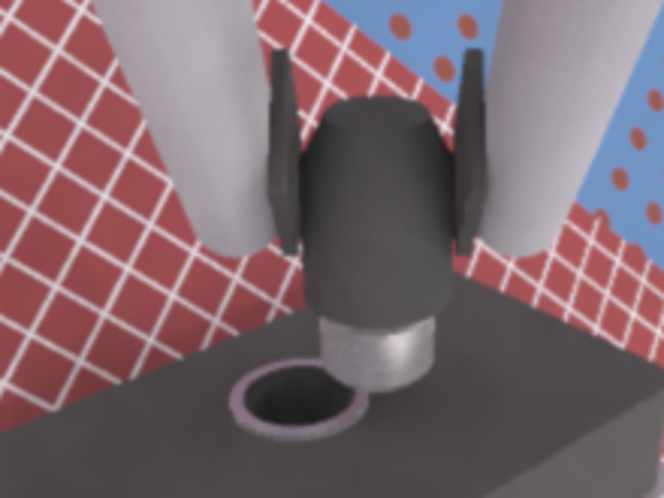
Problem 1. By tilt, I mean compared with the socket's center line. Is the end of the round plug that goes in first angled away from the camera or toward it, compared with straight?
away

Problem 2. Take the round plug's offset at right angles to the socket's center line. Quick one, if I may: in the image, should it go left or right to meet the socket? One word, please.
left
